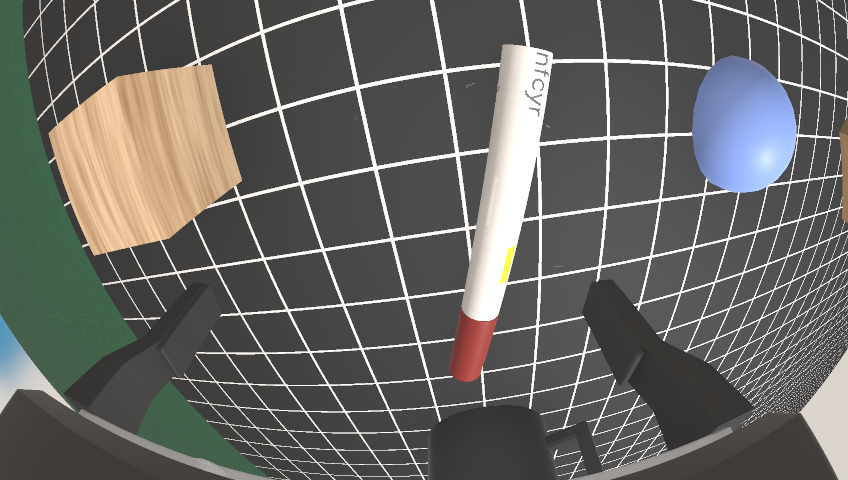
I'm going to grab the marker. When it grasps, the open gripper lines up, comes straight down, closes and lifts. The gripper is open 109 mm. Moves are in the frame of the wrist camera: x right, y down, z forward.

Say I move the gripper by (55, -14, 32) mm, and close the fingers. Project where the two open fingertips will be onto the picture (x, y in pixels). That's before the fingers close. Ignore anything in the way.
(400, 249) and (660, 244)

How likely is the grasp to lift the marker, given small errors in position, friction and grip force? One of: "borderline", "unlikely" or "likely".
borderline

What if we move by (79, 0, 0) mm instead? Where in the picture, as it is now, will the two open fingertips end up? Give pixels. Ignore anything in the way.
(482, 306) and (745, 281)

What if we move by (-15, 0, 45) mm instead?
(246, 280) and (500, 280)
